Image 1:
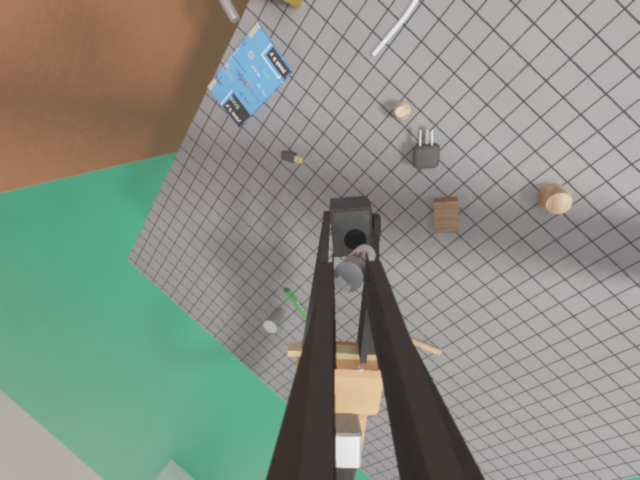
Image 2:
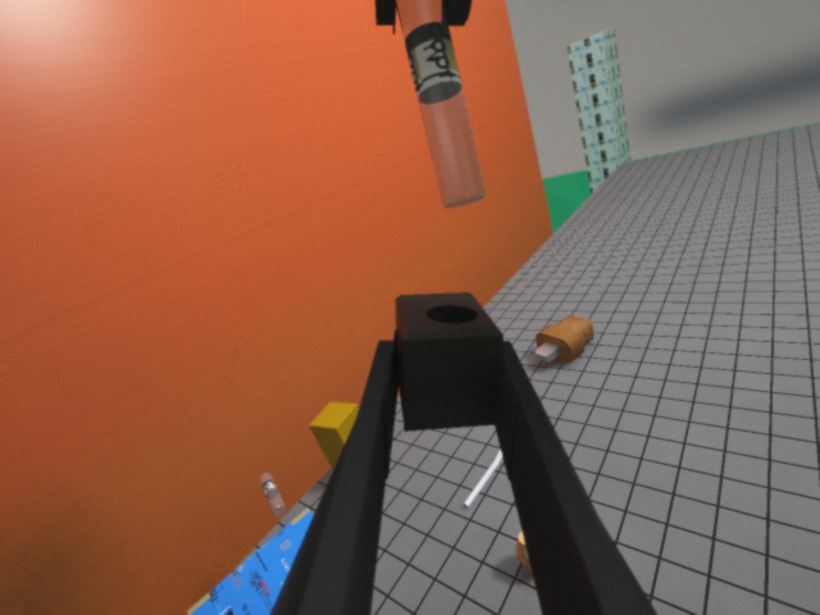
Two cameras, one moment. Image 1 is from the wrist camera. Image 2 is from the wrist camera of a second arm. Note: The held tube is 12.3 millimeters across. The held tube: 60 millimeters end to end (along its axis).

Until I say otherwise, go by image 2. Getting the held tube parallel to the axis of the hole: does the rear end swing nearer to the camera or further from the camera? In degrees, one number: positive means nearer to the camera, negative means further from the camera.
14

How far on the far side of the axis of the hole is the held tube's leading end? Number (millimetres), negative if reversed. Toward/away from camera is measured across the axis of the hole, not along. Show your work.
Image 2: leading end at (464, 202), hole at (451, 313)
Image 1: leading end at (364, 254), hole at (355, 239)
Let g be the gap along the axis, d the offset away from image 2's camera, and s the offset to the right in image 2
s ≈ 2.7 mm
In image 2 it looks 30.9 mm out along the axis: 0.94 g + 0.35 d = 30.9
In image 1 it looks 9.6 mm out along the axis: 0.38 g - 0.87 d + 0.3 s = 9.6
Solving: g = 31.5 mm, d = 3.7 mm
Answer: 3.7

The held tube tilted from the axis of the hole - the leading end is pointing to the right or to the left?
right

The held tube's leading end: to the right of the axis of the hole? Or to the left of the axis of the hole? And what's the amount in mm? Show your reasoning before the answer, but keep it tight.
Leading end at (464, 202), hole at (451, 313)
Gap along the axis ≈ 31.6 mm
Pushed straight in, it lands at (461, 309)
Its miss has a component of 9.2 px to the right
Scale that way ≈ 3.37 px/mm
Offset = 9.2 / 3.37 = 2.7 mm
Answer: 2.7 mm right

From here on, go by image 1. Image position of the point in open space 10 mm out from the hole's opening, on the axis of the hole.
(356, 245)

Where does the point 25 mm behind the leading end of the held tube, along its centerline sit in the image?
(359, 262)

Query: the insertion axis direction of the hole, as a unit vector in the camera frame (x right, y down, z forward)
[0.02, -0.37, 0.93]

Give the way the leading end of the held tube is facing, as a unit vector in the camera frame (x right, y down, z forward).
[0.24, -0.10, 0.97]

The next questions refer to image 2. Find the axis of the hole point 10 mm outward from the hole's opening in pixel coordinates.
(452, 281)

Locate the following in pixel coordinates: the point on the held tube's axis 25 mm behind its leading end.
(443, 111)

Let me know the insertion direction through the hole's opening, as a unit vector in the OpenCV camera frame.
[0.01, 0.94, 0.34]

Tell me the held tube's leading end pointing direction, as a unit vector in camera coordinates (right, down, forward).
[0.23, 0.97, 0.07]

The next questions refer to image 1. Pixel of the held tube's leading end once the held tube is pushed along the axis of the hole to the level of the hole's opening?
(360, 235)
